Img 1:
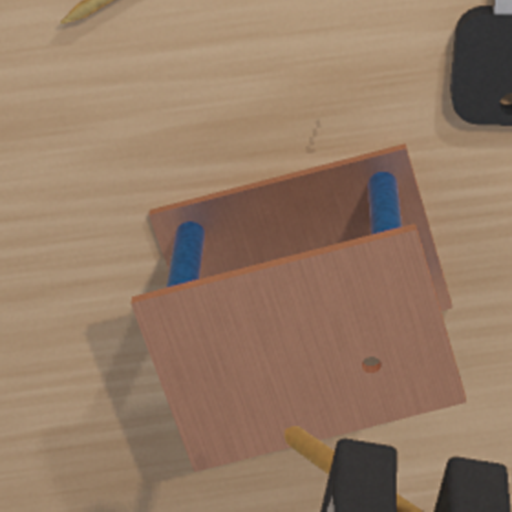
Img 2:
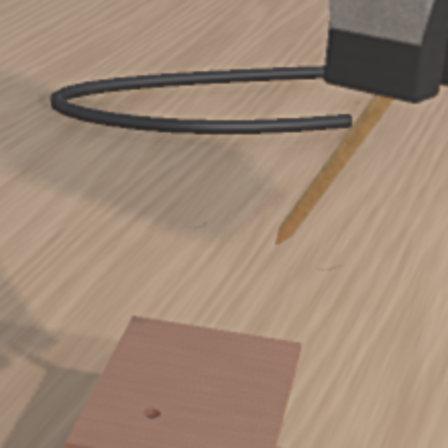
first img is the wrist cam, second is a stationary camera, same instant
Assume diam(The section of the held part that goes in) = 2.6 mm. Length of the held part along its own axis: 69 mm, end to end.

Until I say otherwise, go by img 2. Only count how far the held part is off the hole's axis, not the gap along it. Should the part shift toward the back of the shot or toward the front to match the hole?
Toward the front
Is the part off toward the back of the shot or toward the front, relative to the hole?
Toward the back
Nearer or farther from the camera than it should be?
farther
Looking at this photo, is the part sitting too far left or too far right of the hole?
It's sitting too far right.
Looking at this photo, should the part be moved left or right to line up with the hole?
It should be moved left.
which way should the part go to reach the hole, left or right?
left
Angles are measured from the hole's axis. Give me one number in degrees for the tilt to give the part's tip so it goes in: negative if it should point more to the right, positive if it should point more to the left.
-17.9°
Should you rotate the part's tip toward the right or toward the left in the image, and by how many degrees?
Toward the right, 17.9°
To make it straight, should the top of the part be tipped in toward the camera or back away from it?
It should be tipped 28.6 degrees back away from the camera.
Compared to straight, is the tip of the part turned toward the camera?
No
